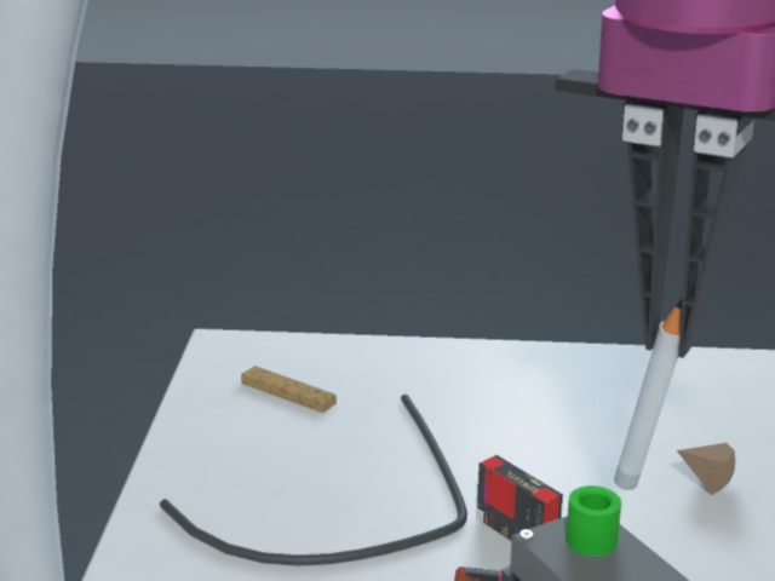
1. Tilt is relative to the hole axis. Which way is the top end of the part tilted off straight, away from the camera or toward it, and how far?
Toward the camera, 8.7 degrees
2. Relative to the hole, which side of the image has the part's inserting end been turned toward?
Left
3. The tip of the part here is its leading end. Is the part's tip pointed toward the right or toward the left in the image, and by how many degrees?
Toward the left, 8.1°
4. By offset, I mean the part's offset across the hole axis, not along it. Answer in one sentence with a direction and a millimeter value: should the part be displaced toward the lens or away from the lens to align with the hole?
It should be displaced 8.5 mm toward the lens.
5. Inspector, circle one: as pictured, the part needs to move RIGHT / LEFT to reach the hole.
Left
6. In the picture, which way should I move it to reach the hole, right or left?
left
